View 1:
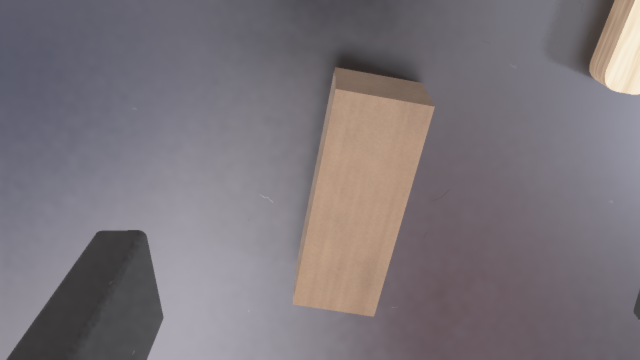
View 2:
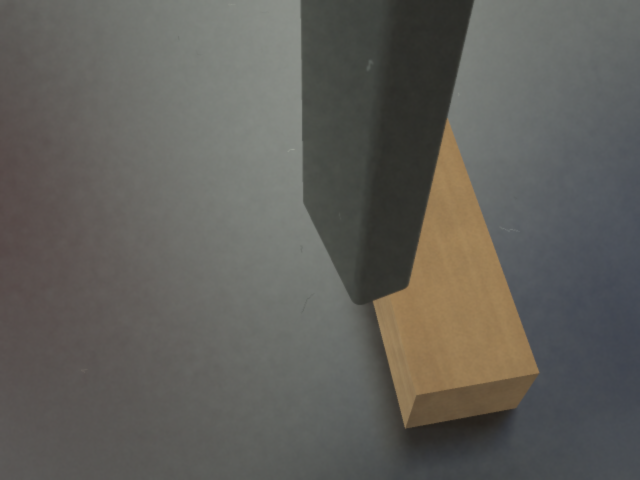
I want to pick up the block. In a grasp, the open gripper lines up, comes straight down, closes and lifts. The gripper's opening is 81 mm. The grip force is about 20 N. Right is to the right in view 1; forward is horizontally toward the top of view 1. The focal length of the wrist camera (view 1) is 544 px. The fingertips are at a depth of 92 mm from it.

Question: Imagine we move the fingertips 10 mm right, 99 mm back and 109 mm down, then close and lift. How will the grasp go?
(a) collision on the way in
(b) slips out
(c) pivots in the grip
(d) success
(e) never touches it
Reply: e

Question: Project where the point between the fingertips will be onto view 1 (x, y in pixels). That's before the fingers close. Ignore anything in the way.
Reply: [376, 307]

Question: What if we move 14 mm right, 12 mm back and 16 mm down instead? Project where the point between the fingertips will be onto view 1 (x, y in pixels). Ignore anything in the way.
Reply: [450, 271]

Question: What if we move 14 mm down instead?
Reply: [388, 226]
